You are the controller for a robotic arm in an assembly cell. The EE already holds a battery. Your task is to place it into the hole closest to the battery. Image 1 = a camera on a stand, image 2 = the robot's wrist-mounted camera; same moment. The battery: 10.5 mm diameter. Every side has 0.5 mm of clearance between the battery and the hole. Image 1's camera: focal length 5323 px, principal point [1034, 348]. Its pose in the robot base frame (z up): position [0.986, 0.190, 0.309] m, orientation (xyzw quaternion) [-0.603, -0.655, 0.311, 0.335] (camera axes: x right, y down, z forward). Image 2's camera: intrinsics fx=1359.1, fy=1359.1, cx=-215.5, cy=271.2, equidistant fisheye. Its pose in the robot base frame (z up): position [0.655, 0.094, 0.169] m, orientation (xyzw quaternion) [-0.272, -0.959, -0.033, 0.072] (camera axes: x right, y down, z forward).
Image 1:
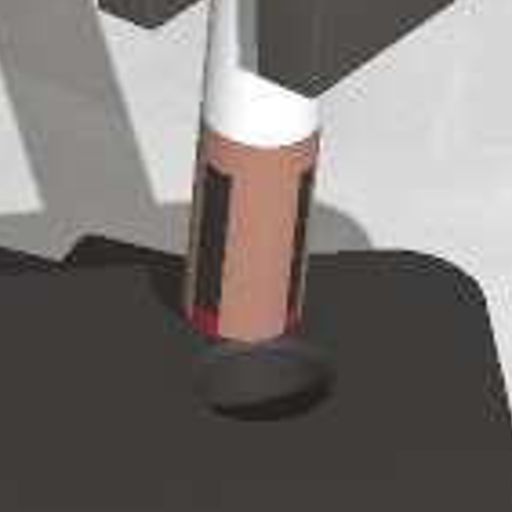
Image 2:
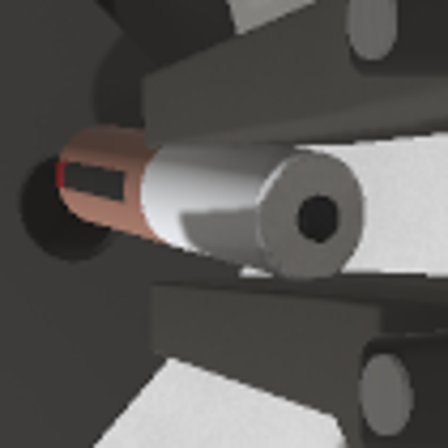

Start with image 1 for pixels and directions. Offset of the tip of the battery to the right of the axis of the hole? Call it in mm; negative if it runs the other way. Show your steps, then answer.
Tip at [242, 306], hole at [263, 377]
Gap along the axis ≈ 6.0 mm
Pushed straight in, it lands at [243, 360]
Its miss has a component of 19.6 px to the left
Scale that way ≈ 11.32 px/mm
Offset = 19.6 / 11.32 = 1.7 mm
=> -1.7

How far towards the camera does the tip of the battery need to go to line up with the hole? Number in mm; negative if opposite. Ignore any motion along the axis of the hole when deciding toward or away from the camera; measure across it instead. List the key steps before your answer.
Image 1: tip at [242, 306], hole at [263, 377]
Image 2: tip at [100, 173], hole at [74, 203]
Let g be the gap along the axis, d the offset away from image 1's camera, and s the offset to the right in image 1
s ≈ -1.7 mm
In image 1 it looks 6.4 mm out along the axis: 0.81 g + 0.59 d = 6.4
In image 2 it looks -3.0 mm across the axis (down is positive): -0.62 d + 0.79 s = -3.0
Solving: g = 6.0 mm, d = 2.7 mm
=> +2.7

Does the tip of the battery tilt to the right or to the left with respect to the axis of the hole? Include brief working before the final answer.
Tip at [242, 306]
20 mm back along its center line: [259, 127]
If it were straight, that would be at [236, 118]
The difference has a component of 22.9 px to the right
At about 11.68 px/mm, that's 22.9 / 11.68 = 2.0 mm
Its rear end leans asin(2.0 / 20) = 6° that way, so its tip points to the left
=> left

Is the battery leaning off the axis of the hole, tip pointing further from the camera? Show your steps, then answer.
Tip at [242, 306]
20 mm back along its center line: [259, 127]
If it were straight, that would be at [236, 118]
The difference has a component of 8.9 px nearer to the camera
At about 6.38 px/mm, that's 8.9 / 6.38 = 1.4 mm
Its rear end leans asin(1.4 / 20) = 4° that way, so its tip points further from the camera
=> yes

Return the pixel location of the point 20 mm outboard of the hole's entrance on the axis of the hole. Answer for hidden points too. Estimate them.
[258, 192]

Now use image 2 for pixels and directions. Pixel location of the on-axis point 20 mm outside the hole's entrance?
[146, 198]

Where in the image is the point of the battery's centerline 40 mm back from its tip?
[288, 212]

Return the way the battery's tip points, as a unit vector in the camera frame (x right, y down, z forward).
[-0.17, -0.14, 0.97]

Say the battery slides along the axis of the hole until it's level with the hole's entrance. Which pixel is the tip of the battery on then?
[80, 176]

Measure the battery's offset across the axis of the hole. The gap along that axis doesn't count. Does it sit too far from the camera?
Yes.

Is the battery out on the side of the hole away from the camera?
Yes
